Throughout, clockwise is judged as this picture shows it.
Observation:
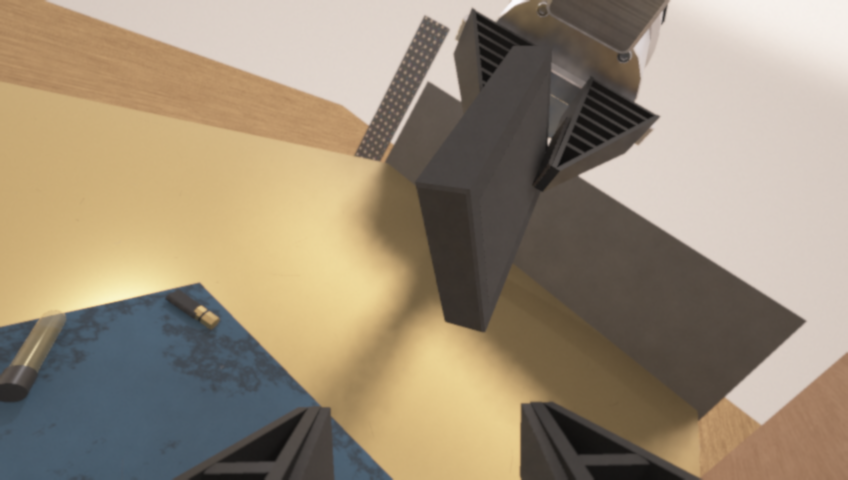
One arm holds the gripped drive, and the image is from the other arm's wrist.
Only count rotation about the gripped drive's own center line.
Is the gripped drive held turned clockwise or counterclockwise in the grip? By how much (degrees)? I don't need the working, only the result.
29° counterclockwise

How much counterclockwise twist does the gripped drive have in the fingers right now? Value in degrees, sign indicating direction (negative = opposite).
29
